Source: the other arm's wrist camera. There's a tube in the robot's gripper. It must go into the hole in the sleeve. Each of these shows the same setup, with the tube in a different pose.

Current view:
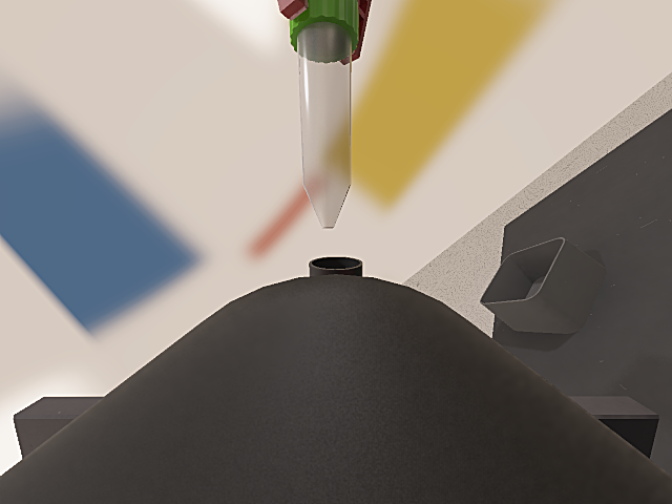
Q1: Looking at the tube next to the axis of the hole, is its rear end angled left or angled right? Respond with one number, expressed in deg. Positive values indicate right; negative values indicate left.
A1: 0
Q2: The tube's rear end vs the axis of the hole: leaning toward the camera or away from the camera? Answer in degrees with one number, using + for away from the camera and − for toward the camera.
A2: -1
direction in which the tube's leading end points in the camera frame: [0.01, 0.97, 0.22]
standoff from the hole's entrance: 23 mm

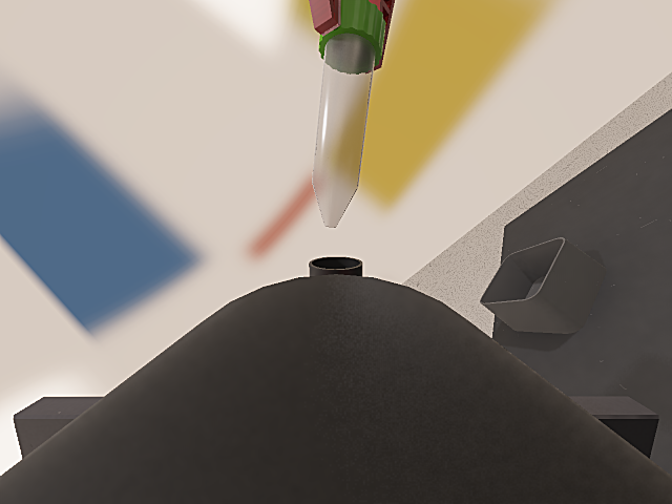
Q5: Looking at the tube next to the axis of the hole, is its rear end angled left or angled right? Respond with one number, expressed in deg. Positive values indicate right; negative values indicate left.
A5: 7
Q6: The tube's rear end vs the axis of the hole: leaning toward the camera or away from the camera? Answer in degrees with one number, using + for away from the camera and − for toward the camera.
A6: 3
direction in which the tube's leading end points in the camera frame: [-0.12, 0.98, 0.15]
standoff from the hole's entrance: 23 mm

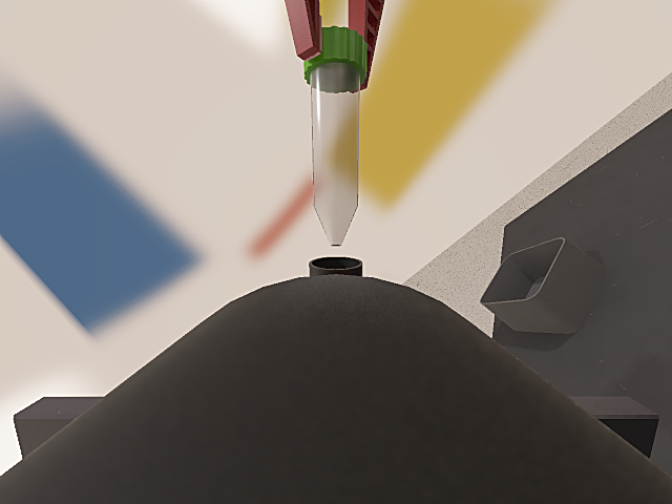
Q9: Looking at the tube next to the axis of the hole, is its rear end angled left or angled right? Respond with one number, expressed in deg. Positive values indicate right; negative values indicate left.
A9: 0
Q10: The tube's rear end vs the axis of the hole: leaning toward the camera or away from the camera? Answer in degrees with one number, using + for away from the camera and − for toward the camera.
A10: 0
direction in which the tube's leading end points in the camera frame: [0.00, 0.98, 0.20]
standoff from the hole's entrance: 11 mm

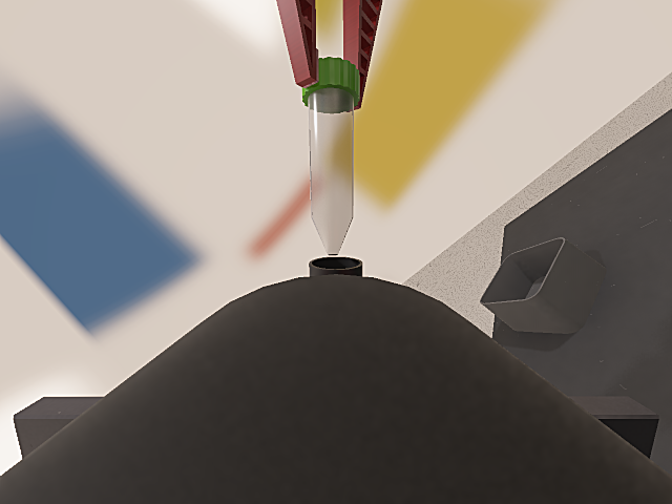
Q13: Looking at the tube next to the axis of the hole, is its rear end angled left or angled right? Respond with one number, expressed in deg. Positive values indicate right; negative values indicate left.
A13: 0
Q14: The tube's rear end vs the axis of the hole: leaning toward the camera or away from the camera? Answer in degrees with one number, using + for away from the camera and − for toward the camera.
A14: 3
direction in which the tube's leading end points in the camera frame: [0.01, 0.99, 0.16]
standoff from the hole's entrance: 4 mm
